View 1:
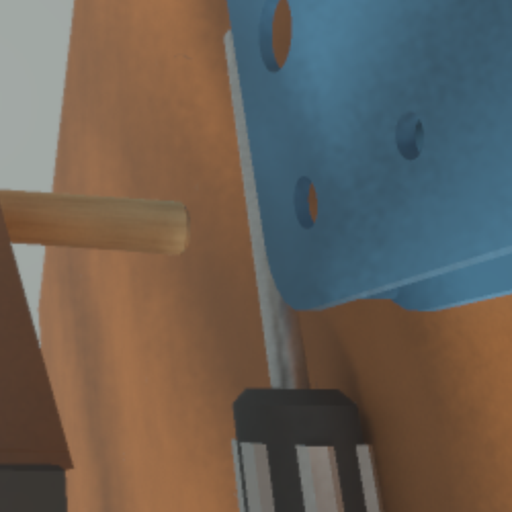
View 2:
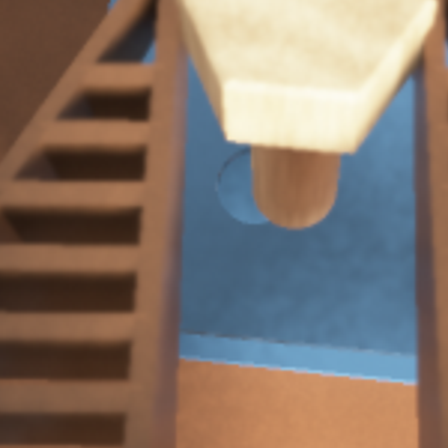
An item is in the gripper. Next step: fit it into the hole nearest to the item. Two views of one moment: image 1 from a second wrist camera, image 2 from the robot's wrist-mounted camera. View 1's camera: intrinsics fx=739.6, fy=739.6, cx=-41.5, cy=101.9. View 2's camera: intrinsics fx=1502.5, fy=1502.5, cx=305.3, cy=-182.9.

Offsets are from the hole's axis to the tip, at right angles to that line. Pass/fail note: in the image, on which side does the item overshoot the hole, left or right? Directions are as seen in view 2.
Right
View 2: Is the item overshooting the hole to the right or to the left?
right
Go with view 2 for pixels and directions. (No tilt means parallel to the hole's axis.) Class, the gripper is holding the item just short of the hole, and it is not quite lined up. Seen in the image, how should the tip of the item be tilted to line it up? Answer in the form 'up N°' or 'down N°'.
up 3.9°
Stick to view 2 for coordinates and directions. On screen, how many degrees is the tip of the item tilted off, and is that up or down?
3.9°, down
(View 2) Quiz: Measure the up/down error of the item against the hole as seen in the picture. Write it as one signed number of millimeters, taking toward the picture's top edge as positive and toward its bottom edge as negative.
-6.2 mm
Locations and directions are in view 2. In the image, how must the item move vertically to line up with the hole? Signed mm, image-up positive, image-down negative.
+6.2 mm
